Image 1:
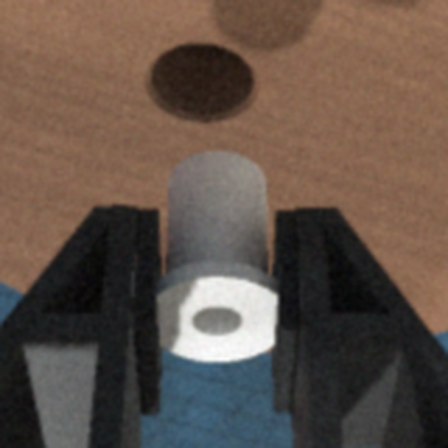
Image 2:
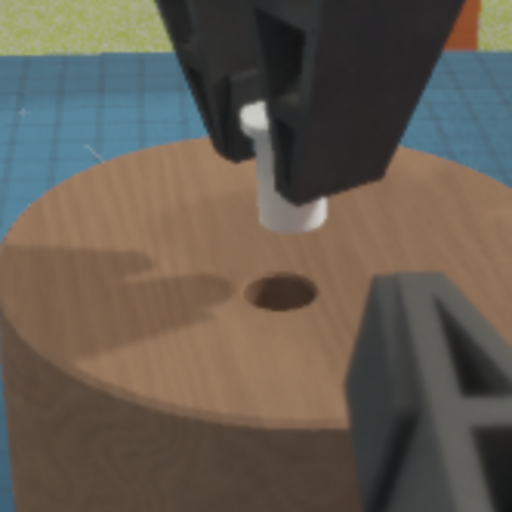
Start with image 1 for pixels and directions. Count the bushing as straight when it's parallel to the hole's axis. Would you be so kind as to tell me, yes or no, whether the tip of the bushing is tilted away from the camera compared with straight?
Yes

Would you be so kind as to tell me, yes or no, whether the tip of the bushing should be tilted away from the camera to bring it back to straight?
No

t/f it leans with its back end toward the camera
true

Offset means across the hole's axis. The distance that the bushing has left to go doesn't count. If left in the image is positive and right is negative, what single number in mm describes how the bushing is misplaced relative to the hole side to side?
-2.1 mm

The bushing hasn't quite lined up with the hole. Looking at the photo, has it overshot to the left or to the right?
It has overshot to the right.

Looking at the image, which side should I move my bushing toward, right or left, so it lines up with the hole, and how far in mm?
Left, 2.1 mm

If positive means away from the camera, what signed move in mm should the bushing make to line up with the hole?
-3.3 mm

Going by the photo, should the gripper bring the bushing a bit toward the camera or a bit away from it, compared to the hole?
A bit toward the camera, 3.3 mm.
